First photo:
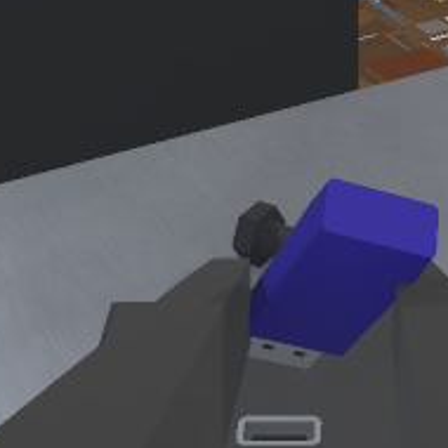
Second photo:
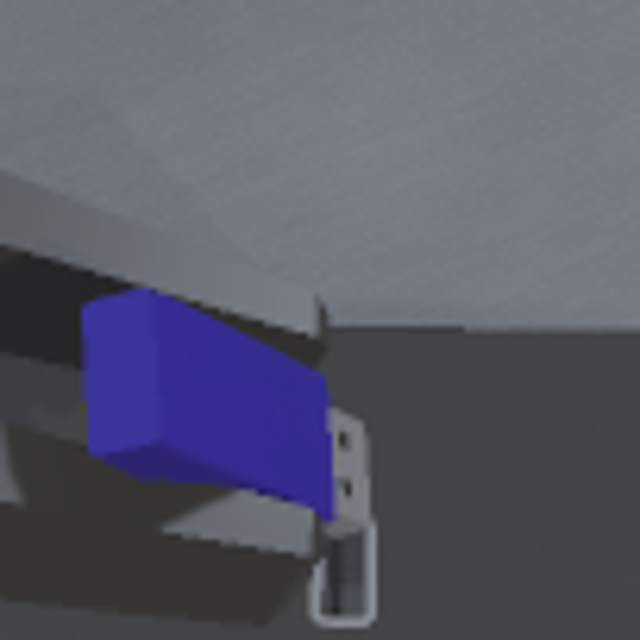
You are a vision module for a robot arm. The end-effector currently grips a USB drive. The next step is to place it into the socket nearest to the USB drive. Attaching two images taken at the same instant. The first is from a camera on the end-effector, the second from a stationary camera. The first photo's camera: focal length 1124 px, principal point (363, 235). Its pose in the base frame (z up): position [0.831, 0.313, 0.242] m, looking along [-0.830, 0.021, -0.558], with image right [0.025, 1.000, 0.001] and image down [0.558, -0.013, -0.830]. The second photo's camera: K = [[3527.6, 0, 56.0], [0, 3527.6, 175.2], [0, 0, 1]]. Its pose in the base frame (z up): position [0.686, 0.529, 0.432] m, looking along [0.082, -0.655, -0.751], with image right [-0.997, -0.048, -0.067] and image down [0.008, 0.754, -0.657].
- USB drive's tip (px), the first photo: (275, 350)
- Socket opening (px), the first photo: (279, 430)
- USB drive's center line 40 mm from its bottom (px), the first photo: (358, 247)
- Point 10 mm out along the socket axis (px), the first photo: (276, 387)
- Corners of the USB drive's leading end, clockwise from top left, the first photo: (242, 329), (310, 345), (308, 370), (238, 354)
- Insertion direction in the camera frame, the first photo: [0.00, 0.83, 0.56]
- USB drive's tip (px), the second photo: (350, 479)
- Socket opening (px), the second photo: (344, 571)
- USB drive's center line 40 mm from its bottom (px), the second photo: (166, 393)
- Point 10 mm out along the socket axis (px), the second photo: (343, 519)
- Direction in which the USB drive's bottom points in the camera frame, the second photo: [0.52, 0.28, 0.80]
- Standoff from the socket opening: 17.5 mm
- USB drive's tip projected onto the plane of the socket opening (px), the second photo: (351, 572)
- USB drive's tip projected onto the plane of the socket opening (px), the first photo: (279, 427)
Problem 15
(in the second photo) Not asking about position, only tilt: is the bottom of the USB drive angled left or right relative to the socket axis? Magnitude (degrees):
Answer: Right, 27°
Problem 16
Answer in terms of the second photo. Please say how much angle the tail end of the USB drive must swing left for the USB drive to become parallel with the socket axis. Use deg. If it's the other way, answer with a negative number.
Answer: -27
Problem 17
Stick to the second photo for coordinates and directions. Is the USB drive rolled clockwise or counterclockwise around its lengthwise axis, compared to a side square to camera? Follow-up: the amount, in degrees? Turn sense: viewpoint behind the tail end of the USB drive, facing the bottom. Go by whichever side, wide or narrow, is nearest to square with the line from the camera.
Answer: Counterclockwise, 33°
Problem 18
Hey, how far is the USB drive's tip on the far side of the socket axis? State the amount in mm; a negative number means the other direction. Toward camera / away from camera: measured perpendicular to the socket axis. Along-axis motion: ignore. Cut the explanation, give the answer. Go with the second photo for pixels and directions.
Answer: 0.0
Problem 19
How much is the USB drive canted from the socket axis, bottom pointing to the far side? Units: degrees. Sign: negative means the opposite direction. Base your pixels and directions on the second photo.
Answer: 22
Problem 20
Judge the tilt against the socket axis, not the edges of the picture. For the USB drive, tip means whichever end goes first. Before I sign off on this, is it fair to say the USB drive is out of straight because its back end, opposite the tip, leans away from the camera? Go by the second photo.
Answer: No
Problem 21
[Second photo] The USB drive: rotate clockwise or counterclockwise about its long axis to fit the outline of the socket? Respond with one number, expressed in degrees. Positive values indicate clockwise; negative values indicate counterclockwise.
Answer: 0
